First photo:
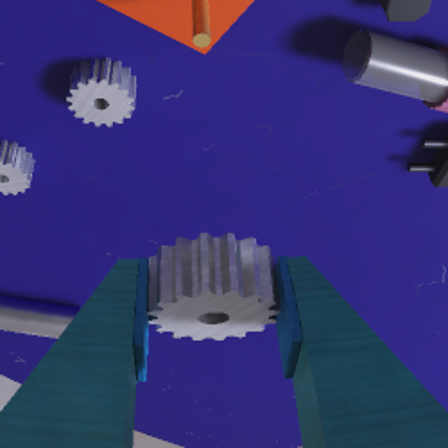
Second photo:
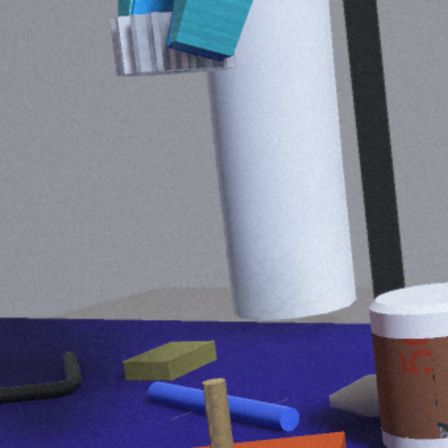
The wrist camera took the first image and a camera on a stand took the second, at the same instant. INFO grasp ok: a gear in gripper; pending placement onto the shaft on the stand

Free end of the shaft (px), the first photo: (201, 40)
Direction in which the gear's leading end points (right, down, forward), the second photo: [0.08, 0.99, 0.13]
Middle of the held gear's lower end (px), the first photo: (211, 264)
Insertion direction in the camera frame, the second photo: [0.09, 0.99, 0.13]
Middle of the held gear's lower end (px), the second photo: (177, 71)
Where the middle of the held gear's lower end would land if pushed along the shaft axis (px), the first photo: (202, 39)
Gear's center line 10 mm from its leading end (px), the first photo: (213, 305)
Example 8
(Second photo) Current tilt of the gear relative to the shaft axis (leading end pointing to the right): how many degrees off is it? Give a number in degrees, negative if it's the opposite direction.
0
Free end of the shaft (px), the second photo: (213, 381)
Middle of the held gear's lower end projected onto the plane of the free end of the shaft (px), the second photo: (216, 381)
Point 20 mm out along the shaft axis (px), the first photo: (203, 86)
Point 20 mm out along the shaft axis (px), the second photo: (203, 301)
